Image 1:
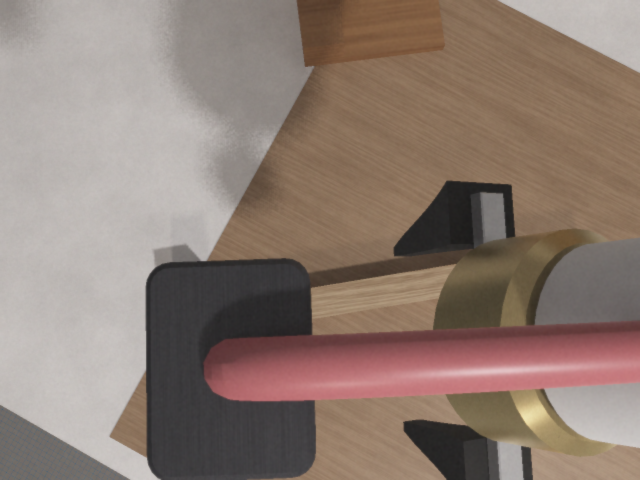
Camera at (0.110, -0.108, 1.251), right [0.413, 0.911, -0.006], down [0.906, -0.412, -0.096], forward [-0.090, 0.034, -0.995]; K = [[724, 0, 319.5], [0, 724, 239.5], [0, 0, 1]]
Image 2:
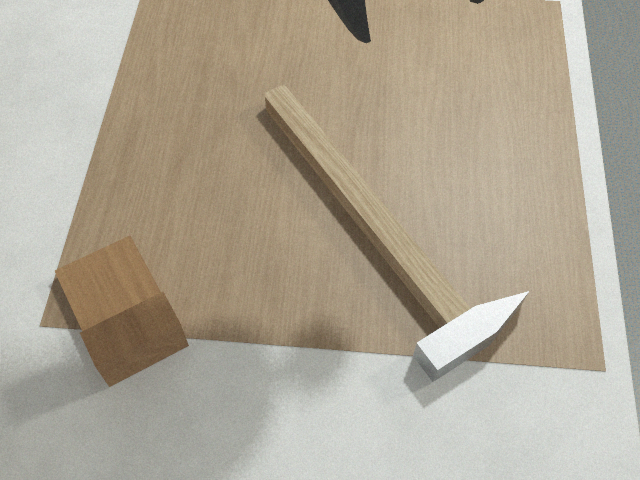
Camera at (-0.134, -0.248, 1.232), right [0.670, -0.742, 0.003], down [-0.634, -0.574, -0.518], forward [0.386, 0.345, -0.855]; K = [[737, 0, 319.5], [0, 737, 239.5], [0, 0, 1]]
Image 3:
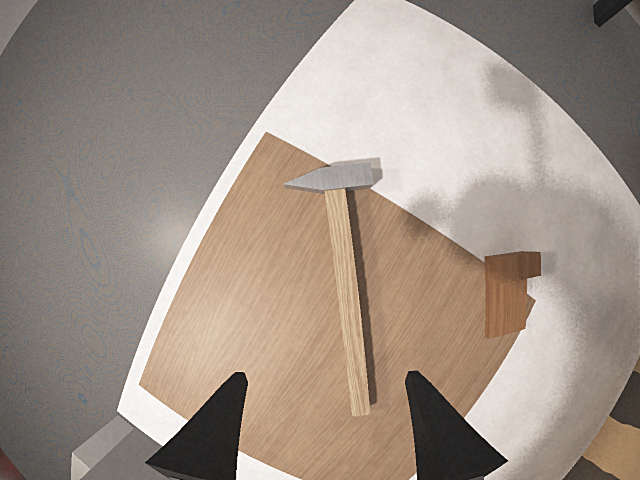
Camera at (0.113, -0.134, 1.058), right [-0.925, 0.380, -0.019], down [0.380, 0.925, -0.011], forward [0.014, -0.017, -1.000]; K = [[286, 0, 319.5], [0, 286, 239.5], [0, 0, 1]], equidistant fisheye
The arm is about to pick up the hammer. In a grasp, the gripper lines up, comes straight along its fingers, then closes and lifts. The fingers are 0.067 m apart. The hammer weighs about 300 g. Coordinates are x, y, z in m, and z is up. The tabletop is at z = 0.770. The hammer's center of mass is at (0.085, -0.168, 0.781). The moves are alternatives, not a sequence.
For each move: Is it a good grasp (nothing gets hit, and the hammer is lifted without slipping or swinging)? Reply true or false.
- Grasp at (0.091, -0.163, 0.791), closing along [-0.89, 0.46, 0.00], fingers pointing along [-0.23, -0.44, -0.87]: false
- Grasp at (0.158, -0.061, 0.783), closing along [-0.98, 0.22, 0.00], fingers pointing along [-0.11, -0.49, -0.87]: false
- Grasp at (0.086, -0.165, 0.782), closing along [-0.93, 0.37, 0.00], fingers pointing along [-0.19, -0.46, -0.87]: true
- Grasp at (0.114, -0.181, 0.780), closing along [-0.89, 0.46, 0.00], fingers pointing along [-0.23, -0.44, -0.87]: false
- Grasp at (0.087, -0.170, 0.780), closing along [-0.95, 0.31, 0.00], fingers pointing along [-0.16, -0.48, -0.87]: true
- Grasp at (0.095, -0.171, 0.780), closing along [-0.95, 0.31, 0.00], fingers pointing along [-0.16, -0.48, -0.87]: true
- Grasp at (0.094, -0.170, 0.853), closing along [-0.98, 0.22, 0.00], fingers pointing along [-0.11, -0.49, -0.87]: false
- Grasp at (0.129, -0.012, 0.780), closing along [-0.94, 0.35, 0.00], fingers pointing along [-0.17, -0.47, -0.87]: false
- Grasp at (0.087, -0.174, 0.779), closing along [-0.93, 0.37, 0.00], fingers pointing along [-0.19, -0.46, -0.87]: true
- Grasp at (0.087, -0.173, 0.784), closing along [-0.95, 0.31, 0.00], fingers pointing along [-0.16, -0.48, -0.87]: true
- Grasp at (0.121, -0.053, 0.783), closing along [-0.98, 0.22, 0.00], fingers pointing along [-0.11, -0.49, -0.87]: false
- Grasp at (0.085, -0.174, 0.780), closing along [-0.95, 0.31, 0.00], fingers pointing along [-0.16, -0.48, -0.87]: true
